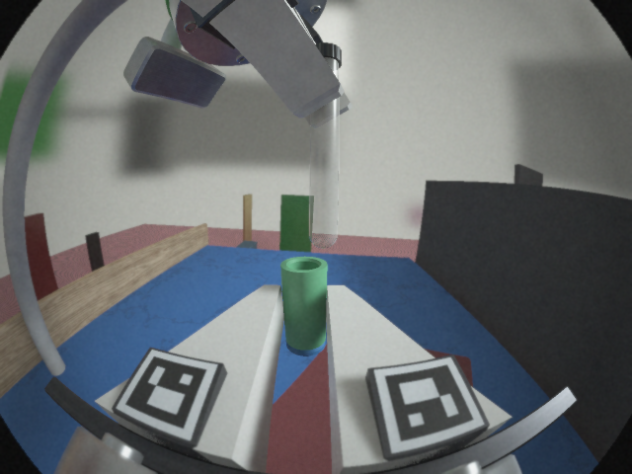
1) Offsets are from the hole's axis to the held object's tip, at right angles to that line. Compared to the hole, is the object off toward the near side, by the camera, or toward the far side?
Toward the near side, 2.2 mm.

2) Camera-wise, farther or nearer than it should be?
Nearer

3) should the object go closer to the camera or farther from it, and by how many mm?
farther from the camera, 2.2 mm

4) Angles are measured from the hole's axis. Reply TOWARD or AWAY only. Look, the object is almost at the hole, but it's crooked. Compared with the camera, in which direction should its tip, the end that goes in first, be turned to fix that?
AWAY

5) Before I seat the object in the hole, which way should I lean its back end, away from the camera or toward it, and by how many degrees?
Toward the camera, by 2.3 degrees.

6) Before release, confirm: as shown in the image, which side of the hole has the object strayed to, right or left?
Right

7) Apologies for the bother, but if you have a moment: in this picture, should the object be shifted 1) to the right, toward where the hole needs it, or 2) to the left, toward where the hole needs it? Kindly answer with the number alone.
2
